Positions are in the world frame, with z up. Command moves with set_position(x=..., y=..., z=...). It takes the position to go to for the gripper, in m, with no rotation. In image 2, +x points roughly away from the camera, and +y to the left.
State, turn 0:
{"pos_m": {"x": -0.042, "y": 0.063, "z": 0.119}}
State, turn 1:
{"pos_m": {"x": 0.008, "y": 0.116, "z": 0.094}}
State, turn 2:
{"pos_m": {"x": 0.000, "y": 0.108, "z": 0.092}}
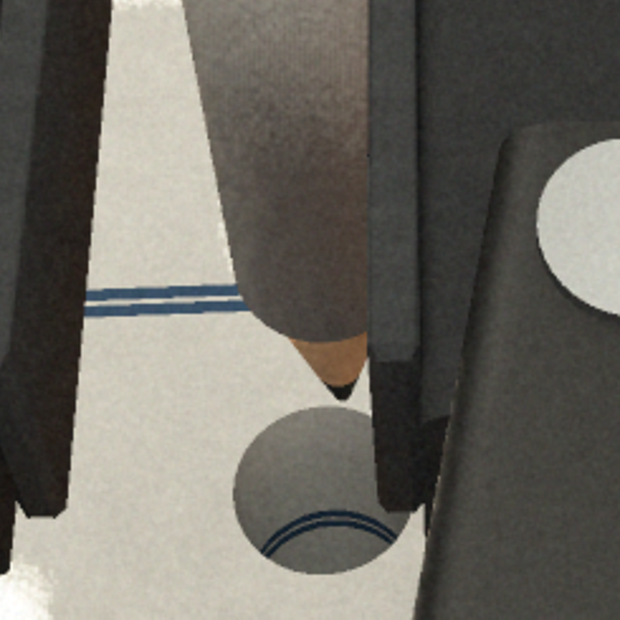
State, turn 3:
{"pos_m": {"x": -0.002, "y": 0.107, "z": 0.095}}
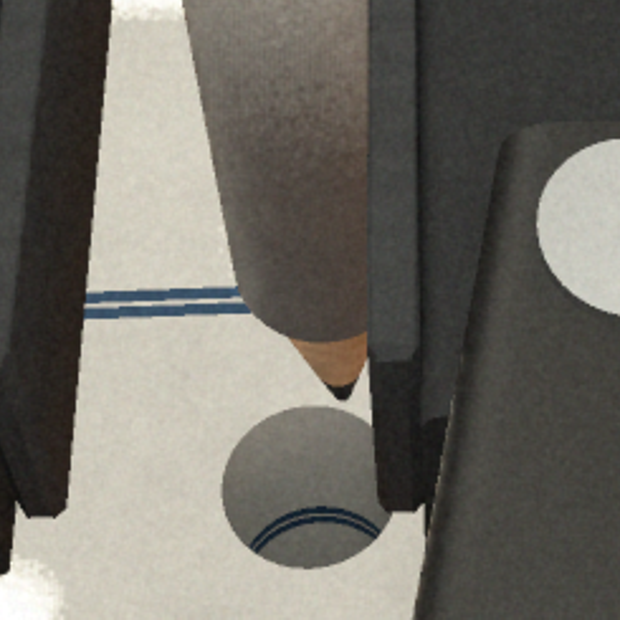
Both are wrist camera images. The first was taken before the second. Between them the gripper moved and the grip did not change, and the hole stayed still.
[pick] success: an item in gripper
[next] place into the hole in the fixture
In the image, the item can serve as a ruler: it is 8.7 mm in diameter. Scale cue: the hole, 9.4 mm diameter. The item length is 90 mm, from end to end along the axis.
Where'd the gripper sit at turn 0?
{"x": -0.042, "y": 0.063, "z": 0.119}

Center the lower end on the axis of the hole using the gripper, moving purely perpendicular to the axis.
set_position(x=-0.004, y=0.109, z=0.095)
